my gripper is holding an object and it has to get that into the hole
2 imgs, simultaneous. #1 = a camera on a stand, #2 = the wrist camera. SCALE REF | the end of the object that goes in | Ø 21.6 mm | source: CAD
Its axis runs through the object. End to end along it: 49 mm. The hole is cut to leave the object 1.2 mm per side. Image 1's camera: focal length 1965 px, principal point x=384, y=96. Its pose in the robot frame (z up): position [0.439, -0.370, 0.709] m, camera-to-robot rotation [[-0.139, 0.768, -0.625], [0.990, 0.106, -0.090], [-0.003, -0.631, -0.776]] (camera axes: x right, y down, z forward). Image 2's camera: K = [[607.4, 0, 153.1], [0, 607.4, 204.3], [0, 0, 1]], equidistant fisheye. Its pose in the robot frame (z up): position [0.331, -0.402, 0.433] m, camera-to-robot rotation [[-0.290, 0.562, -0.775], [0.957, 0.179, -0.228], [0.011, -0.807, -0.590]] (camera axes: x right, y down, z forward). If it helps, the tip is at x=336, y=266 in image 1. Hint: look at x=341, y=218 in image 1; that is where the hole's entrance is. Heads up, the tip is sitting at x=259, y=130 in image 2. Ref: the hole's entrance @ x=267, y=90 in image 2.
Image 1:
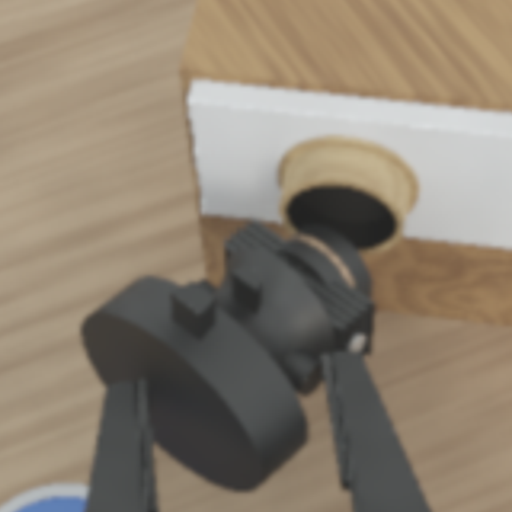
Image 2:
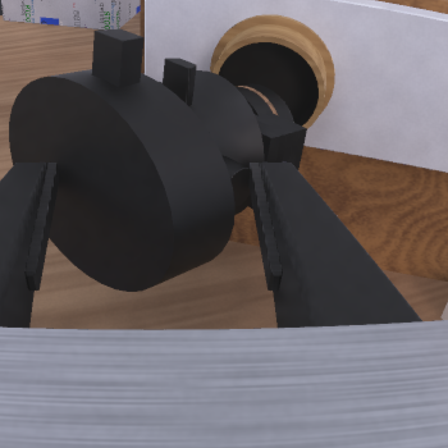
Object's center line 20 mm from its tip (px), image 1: x=270, y=319
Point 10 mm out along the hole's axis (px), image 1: x=334, y=257
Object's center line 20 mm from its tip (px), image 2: x=196, y=148
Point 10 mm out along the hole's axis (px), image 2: x=261, y=109
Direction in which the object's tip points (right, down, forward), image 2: [0.76, -0.26, 0.60]
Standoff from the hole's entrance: 7.6 mm
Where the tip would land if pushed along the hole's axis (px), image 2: x=264, y=116
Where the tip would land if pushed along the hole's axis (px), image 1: x=342, y=236
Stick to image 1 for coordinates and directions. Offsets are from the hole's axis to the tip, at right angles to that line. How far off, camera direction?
6.5 mm too far from the camera.
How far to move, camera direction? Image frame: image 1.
6.5 mm toward the camera.
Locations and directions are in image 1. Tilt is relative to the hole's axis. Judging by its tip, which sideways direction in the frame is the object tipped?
Right
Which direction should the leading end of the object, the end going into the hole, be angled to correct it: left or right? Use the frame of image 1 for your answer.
left
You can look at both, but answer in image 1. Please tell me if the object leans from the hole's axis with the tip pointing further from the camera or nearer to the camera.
Further
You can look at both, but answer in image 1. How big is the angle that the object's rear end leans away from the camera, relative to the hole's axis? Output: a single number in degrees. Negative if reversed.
-5
